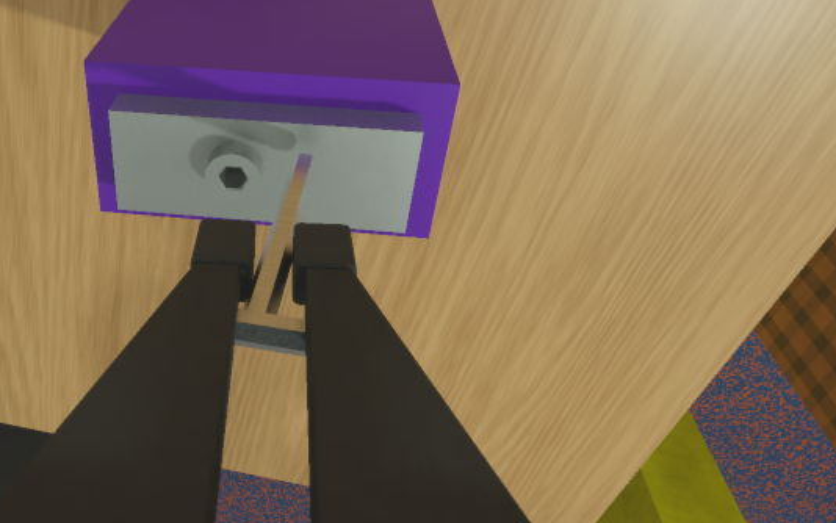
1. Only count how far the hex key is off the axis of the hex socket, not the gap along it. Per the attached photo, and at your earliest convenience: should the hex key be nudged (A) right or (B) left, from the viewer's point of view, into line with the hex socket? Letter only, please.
B

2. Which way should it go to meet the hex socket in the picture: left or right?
Left

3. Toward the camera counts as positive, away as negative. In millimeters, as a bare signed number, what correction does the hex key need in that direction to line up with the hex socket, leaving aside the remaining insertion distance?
-8

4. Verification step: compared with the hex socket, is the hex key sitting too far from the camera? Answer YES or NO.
NO

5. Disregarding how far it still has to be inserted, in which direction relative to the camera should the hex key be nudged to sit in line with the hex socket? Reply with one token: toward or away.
away

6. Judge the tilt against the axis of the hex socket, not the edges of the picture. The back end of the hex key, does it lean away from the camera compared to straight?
No

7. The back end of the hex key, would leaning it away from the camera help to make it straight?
Yes

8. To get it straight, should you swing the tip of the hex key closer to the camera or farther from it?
closer

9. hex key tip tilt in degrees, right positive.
7
